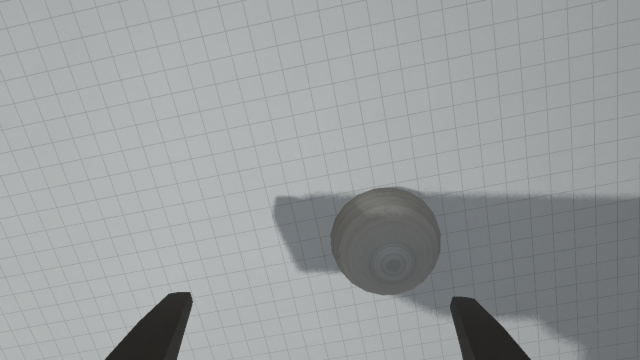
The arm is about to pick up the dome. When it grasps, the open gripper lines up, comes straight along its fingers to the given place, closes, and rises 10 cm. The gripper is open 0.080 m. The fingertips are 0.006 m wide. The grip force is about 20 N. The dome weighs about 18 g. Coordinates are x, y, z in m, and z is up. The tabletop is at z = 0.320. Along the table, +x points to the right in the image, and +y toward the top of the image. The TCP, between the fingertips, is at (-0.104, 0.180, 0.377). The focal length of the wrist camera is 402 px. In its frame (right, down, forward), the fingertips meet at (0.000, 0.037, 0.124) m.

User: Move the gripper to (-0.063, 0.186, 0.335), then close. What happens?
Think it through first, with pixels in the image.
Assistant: Open fingertips: (323, 224) and (522, 227)
Their height above the table: 0.015 m
Way in: clear.
The fingers overlap it by 0.010 m from their tips.
They meet a corner or a slope.
That's too steep for friction to hold.
Answer: It slips out as the fingers close.
